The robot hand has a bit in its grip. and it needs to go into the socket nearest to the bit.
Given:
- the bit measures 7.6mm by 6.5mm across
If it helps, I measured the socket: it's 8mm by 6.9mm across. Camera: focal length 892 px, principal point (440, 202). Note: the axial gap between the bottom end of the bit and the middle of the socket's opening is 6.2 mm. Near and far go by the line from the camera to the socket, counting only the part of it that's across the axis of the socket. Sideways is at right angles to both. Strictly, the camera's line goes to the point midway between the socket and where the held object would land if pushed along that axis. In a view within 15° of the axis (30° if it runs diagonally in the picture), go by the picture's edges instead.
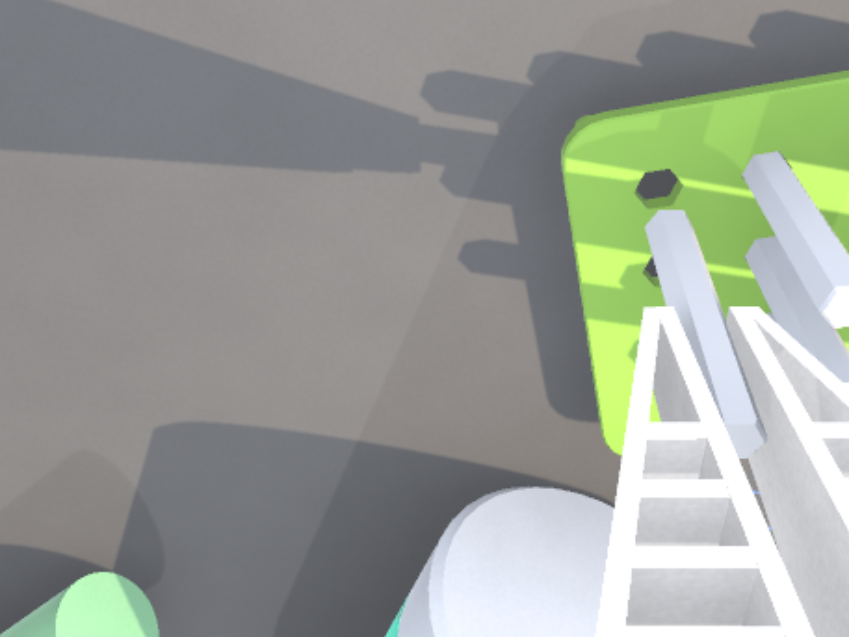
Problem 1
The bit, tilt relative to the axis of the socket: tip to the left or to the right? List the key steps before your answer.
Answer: Tip at (668, 225)
30 mm back along its center line: (708, 354)
If it were straight, that would be at (714, 348)
The difference has a component of 7.4 px to the left
At about 7.93 px/mm, that's 7.4 / 7.93 = 0.9 mm
Its rear end leans asin(0.9 / 30) = 2° that way, so its tip points to the right
Answer: right

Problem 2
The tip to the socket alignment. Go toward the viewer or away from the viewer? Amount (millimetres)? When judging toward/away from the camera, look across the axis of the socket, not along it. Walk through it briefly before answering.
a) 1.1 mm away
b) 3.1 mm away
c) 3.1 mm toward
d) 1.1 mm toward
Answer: Tip at (668, 225), socket at (658, 189)
Gap along the axis ≈ 6.2 mm
Pushed straight in, it lands at (660, 205)
Its miss has a component of 16.2 px away from the viewer
Scale that way ≈ 5.2 px/mm
Offset = 16.2 / 5.2 = 3.1 mm
Answer: c

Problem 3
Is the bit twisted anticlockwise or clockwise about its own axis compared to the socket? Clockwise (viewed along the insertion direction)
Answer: clockwise

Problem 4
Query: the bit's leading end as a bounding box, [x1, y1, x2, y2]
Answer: [648, 210, 688, 240]

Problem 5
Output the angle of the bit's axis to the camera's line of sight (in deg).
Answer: 35

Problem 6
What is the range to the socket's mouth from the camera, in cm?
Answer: 14.9 cm

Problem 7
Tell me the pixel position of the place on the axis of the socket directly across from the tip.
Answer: (666, 208)
